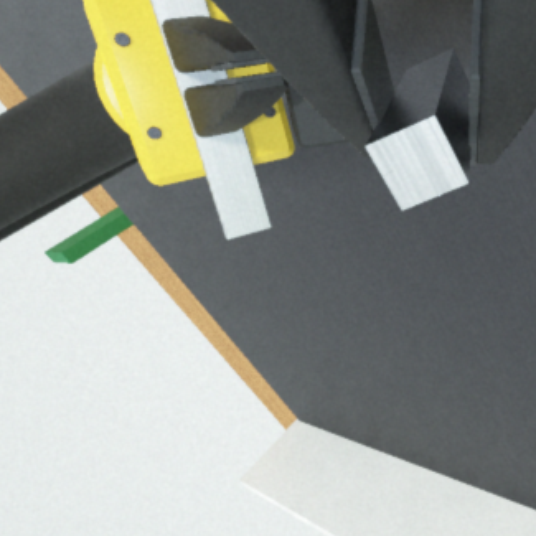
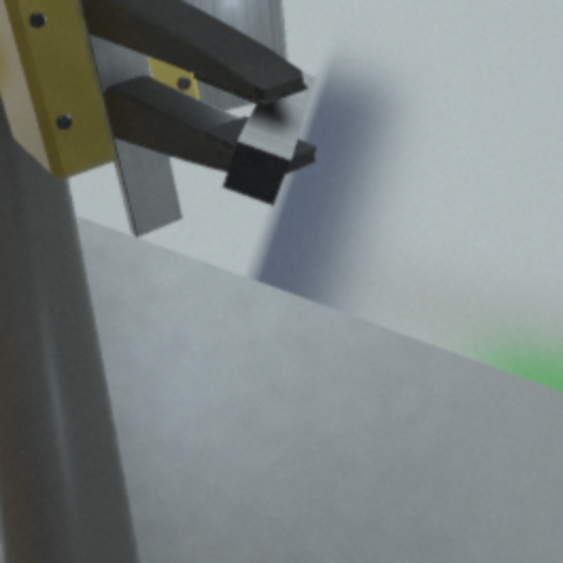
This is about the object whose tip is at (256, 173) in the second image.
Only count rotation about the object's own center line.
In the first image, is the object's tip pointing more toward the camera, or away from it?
away

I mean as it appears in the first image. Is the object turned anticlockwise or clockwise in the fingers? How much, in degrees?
anticlockwise, 27 degrees

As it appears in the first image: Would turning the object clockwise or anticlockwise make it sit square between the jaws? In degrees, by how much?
clockwise, 27 degrees

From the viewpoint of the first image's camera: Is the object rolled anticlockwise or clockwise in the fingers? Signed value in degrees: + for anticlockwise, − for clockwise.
+27
